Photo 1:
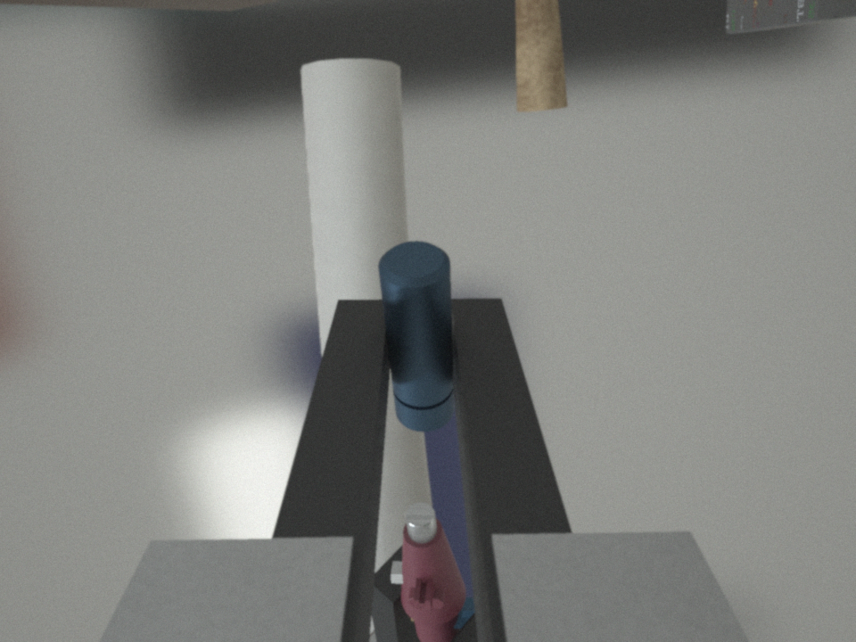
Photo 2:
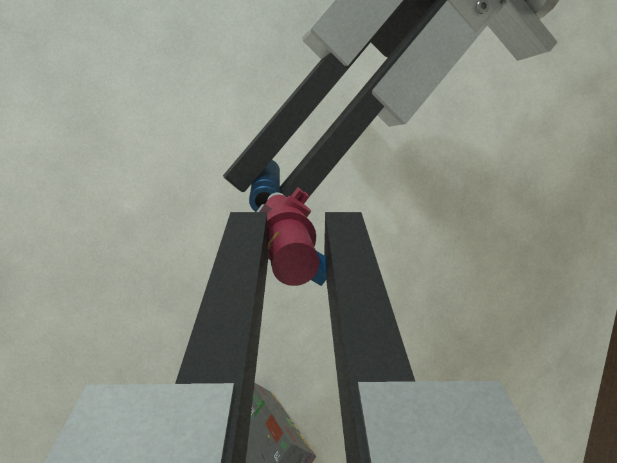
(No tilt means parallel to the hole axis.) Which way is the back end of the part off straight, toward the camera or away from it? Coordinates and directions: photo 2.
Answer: Toward the camera, by 2°.

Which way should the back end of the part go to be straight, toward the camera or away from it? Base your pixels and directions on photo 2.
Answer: Away from the camera, by 2°.

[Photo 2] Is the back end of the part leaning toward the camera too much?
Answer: Yes

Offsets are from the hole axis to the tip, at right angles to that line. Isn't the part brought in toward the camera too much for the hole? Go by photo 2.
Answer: Yes

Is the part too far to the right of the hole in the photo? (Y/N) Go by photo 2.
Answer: Y

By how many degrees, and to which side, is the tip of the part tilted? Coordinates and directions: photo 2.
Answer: 6° to the left

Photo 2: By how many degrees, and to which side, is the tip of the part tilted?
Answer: 6° to the left

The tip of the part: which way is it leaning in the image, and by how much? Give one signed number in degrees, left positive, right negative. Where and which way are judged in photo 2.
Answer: 6°
